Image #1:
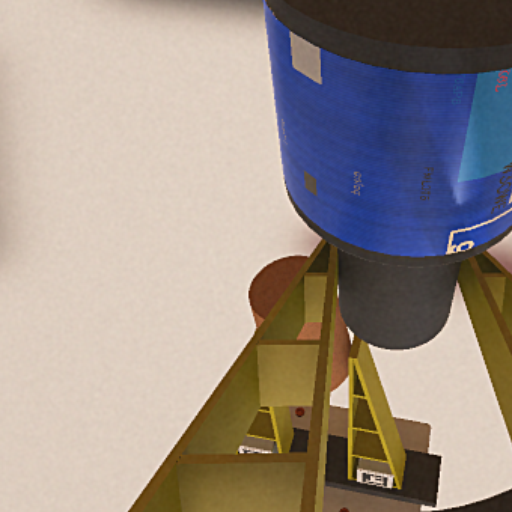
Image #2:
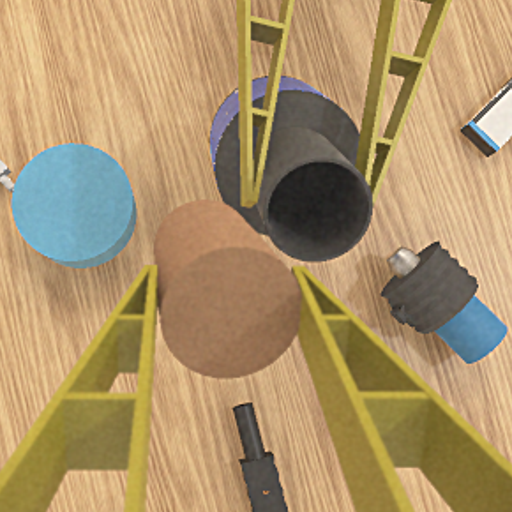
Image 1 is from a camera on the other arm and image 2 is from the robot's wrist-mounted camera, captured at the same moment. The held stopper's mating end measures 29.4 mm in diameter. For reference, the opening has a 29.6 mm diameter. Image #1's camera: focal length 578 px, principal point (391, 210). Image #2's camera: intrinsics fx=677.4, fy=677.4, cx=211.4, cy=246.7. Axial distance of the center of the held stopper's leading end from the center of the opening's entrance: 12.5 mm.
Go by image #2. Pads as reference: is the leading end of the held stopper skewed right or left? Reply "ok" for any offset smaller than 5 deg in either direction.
Left
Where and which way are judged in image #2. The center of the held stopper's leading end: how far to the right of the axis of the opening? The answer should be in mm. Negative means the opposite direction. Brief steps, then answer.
Leading end at (202, 247), opening at (318, 211)
Gap along the axis ≈ 12.5 mm
Pushed straight in, it lands at (201, 231)
Its miss has a component of 117.2 px left
Scale that way ≈ 3.45 px/mm
Offset = 117.2 / 3.45 = 34.0 mm
Answer: -34.0
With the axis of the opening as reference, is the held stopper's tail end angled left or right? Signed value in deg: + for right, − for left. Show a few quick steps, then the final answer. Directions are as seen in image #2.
Leading end at (202, 247)
30 mm back along its center line: (221, 290)
If it were straight, that would be at (207, 292)
The difference has a component of 14.3 px right
At about 4.28 px/mm, that's 14.3 / 4.28 = 3.3 mm
Its tail end leans asin(3.3 / 30) = 6° that way, so its leading end points left
Answer: 6
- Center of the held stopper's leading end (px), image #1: (291, 287)
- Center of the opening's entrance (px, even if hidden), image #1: (394, 300)
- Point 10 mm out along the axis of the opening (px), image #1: (392, 319)
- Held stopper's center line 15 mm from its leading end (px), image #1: (299, 315)
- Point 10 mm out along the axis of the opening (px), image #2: (325, 222)
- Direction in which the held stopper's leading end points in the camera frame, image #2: [-0.16, -0.34, 0.93]
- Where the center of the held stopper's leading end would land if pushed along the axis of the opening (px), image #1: (288, 263)
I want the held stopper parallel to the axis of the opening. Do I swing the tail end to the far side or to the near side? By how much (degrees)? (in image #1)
2 deg to the far side
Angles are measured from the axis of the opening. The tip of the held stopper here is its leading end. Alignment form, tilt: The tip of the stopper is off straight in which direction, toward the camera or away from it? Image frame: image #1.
The tip is off straight by 2° away from the camera.
